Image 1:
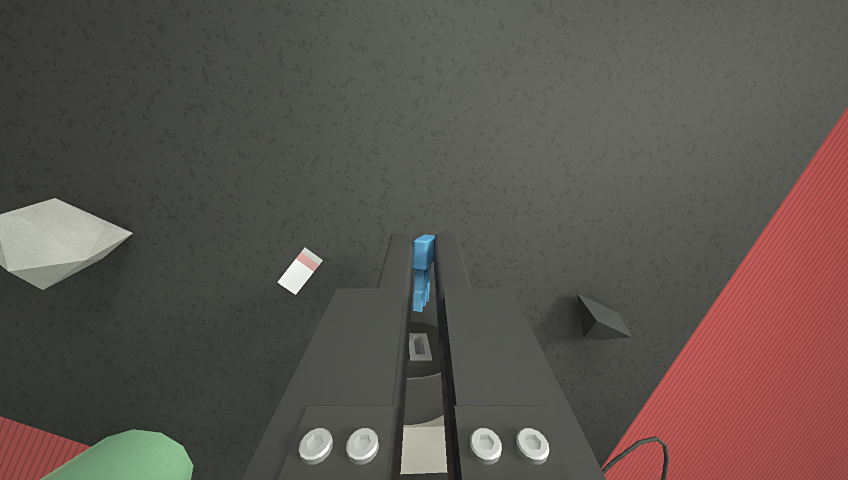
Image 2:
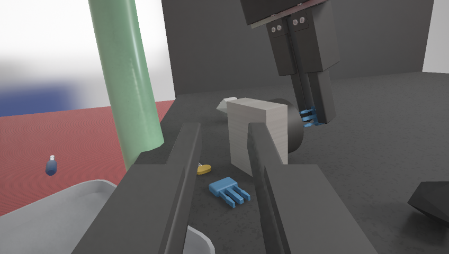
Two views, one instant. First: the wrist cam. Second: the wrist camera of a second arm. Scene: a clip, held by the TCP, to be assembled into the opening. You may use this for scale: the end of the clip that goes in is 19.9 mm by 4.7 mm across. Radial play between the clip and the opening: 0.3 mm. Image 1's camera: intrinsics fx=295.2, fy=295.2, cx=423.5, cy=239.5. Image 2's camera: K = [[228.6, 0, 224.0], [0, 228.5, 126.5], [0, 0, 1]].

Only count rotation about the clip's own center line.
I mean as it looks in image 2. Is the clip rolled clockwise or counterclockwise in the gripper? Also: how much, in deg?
13 deg counterclockwise

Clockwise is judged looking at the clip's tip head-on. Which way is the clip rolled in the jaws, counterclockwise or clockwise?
counterclockwise

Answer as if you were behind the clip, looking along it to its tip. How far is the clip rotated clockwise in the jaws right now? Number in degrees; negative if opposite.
13

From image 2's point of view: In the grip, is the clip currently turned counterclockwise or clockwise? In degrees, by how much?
13 deg counterclockwise
